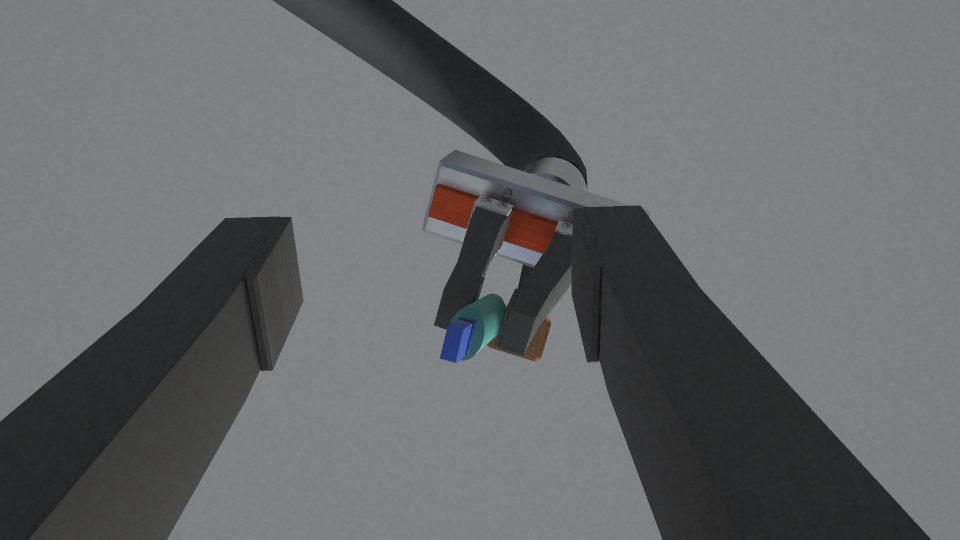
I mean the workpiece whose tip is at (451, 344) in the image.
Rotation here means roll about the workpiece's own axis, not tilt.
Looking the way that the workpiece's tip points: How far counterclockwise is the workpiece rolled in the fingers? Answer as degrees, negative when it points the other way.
-4
